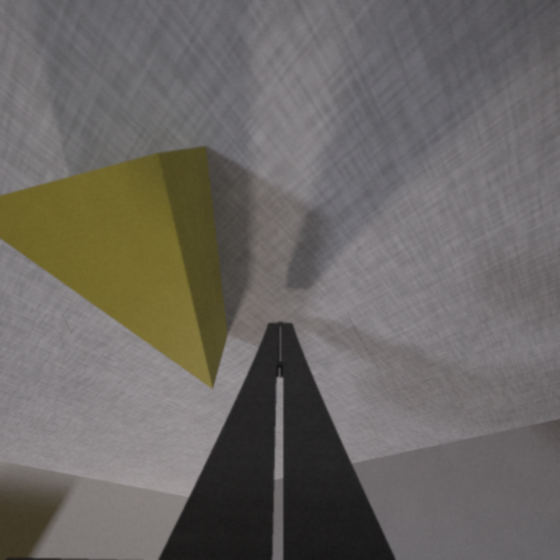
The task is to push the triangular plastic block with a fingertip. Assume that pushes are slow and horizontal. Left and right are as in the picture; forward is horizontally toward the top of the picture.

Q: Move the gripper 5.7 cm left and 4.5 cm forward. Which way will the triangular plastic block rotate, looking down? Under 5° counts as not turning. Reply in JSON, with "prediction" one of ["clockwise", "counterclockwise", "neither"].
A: {"prediction": "clockwise"}

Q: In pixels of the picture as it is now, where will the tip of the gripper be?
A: [140, 252]
